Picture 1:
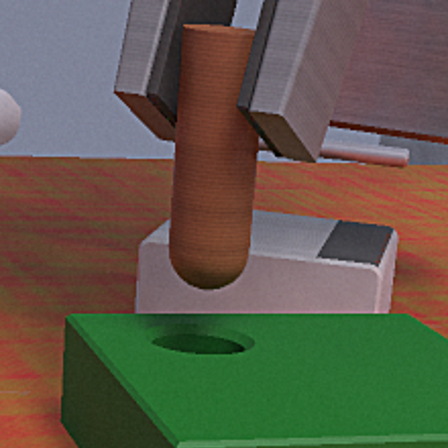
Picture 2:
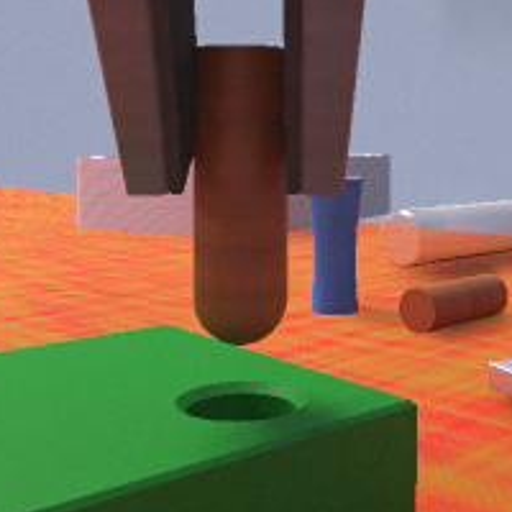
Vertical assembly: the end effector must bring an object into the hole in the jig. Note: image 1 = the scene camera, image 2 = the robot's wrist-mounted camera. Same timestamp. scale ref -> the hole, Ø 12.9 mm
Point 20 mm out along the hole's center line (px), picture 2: (241, 228)
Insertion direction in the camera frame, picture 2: [0.00, 1.00, 0.02]
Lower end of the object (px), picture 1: (205, 288)
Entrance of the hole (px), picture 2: (241, 399)
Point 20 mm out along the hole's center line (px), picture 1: (210, 191)
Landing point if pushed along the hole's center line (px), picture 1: (202, 337)
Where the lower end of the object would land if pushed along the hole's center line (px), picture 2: (240, 402)
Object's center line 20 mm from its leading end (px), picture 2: (240, 169)
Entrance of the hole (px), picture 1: (199, 338)
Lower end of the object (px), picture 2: (240, 343)
